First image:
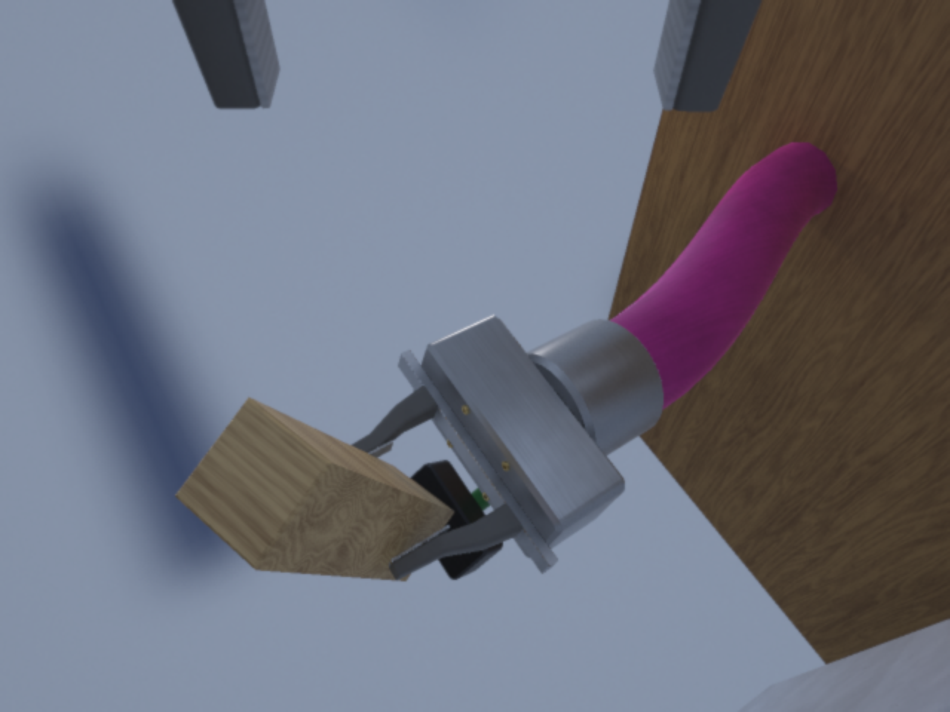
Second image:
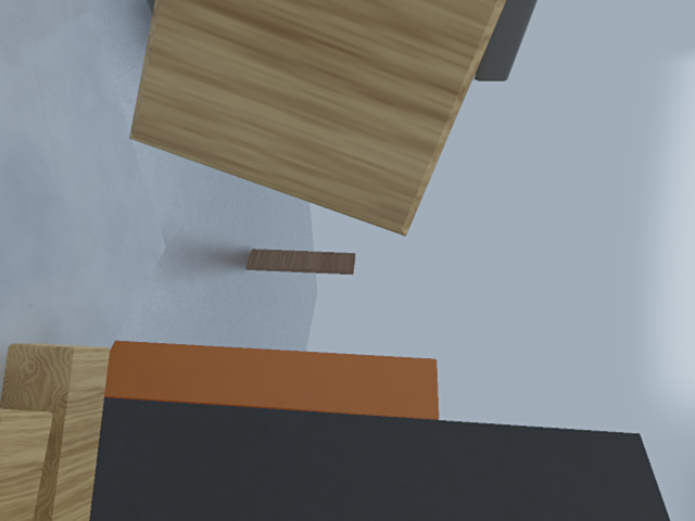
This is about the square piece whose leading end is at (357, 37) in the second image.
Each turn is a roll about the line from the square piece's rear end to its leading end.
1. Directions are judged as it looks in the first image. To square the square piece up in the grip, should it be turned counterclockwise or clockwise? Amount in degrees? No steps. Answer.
Clockwise, 19.1 degrees
